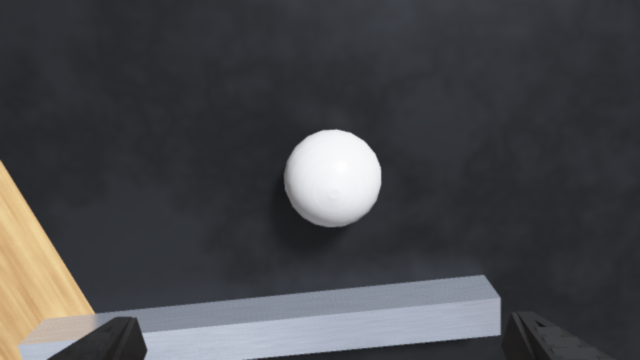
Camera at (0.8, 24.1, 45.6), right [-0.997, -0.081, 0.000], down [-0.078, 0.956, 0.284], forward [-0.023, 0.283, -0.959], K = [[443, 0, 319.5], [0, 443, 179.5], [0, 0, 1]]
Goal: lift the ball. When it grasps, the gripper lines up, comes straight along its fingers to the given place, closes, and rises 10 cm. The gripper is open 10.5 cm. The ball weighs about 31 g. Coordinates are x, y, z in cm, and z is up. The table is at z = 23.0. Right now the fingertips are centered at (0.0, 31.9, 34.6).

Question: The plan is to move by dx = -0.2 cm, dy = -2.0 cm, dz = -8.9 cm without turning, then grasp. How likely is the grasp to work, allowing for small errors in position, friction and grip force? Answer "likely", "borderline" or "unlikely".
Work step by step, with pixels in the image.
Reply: Open fingertips: (217, 180) and (441, 177)
Their height above the table: 2.7 cm
Way in: clear.
The fingers overlap it by 2.0 cm from their tips.
Width at the pads: 4.5 cm
Once gripped, the pads press on it about 10° from head-on.
Weight: about 31 g
Center of mass: (332, 178)
The pads can hold that.
Answer: likely
